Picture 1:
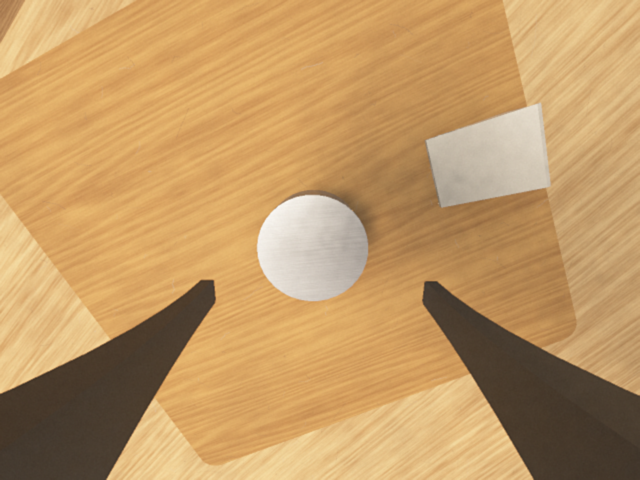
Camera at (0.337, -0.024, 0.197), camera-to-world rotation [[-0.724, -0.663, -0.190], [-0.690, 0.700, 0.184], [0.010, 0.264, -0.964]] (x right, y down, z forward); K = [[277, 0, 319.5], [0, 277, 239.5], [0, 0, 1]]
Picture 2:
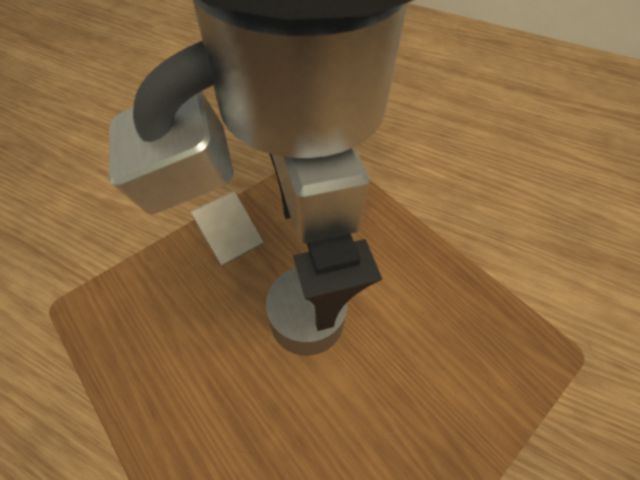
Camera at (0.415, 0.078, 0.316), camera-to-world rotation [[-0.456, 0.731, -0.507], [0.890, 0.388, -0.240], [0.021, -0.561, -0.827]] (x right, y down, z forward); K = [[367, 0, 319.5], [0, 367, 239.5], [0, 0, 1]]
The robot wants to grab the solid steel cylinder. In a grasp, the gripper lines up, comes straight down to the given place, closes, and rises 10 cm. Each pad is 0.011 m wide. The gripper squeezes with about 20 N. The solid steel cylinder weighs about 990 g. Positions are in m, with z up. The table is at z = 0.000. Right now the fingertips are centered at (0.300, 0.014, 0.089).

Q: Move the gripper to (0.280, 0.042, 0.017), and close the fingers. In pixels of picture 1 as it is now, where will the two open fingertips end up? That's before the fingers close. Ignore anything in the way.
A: (249, 290) and (374, 290)

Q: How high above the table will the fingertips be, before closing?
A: 0.017 m

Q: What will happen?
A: A finger catches its edge, and pushes it aside.

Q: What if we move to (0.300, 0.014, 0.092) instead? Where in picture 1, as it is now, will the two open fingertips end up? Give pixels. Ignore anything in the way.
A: (212, 293) and (426, 295)

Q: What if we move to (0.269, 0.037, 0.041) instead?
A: (258, 312) and (399, 313)

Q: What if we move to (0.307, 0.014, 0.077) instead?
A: (212, 269) and (403, 270)

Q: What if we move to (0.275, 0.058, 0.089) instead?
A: (198, 385) and (386, 386)

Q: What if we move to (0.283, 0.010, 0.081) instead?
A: (255, 302) and (447, 303)

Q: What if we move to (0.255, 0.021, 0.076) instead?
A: (285, 344) and (461, 345)

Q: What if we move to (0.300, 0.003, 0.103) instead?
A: (218, 288) and (458, 289)

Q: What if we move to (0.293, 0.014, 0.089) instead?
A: (227, 300) and (433, 301)
